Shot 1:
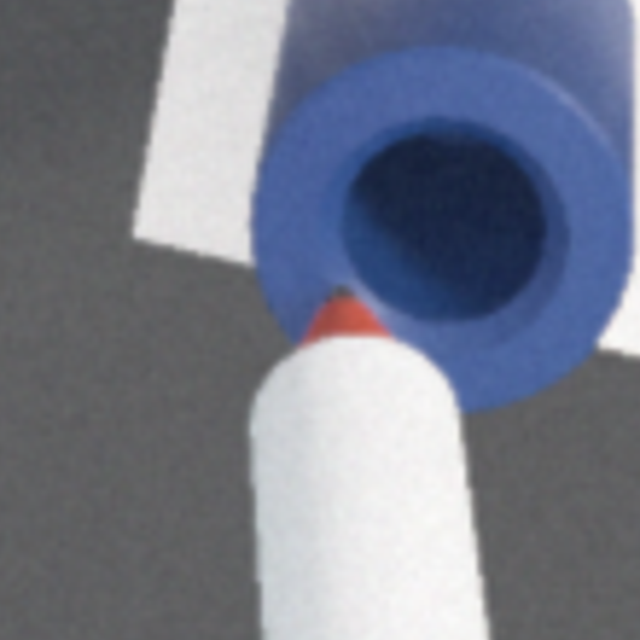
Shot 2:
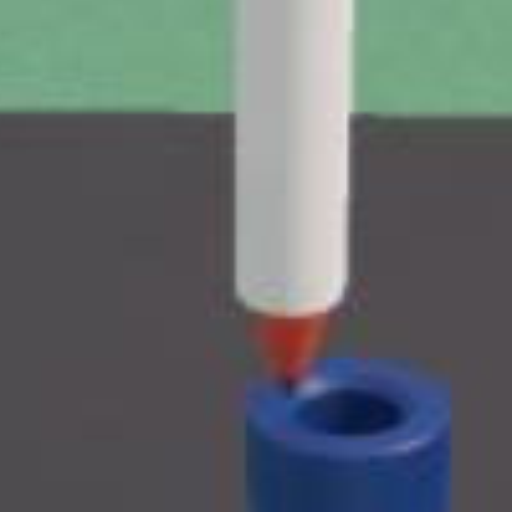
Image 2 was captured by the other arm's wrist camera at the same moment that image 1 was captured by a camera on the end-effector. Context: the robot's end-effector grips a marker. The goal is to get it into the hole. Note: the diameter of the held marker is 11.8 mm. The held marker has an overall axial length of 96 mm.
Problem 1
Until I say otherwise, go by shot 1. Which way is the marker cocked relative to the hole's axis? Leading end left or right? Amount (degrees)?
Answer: 7° left
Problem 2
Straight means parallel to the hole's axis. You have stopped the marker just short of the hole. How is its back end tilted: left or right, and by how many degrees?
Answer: Right, 7°
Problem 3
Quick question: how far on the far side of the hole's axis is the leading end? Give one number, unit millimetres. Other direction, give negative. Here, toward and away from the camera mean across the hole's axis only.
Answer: 4.1
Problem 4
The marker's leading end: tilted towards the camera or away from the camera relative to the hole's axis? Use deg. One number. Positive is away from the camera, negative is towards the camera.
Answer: -4
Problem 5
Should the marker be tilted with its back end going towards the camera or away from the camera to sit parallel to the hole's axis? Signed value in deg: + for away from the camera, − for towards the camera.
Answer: -4
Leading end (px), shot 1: (341,292)
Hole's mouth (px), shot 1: (442,239)
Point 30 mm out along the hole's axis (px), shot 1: (419,484)
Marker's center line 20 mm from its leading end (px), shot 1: (359,479)
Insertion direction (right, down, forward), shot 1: [0.02, -0.64, 0.77]
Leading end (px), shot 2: (288,395)
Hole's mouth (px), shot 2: (348,404)
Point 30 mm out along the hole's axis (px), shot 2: (350,153)
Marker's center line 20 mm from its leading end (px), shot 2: (290,244)
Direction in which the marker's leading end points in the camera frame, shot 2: [0.02, 0.81, 0.59]
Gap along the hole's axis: 0.2 mm
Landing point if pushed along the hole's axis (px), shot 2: (288,396)
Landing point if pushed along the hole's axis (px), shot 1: (341,290)
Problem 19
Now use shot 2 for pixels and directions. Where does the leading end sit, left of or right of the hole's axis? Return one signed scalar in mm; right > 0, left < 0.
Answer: -6.7
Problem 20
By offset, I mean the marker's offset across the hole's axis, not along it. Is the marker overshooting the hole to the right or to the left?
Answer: left
